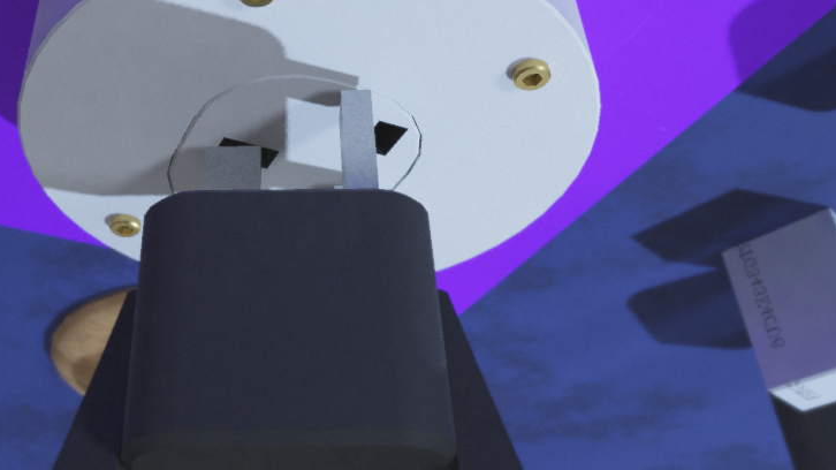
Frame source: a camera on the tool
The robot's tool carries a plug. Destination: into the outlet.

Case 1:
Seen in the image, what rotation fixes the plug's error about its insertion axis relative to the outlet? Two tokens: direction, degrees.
clockwise 23.6

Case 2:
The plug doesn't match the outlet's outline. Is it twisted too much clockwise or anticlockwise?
anticlockwise

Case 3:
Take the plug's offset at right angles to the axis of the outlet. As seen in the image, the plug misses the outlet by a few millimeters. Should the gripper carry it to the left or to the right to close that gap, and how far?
To the right, 1.0 mm

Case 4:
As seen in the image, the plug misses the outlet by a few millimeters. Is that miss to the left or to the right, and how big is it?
To the left, 1.0 mm

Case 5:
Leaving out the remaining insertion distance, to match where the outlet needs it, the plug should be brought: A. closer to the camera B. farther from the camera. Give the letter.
B

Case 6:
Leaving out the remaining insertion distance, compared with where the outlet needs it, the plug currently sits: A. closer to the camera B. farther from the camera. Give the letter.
A

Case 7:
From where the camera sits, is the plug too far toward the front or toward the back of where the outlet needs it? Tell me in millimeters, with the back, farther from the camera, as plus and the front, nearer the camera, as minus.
-5.2 mm
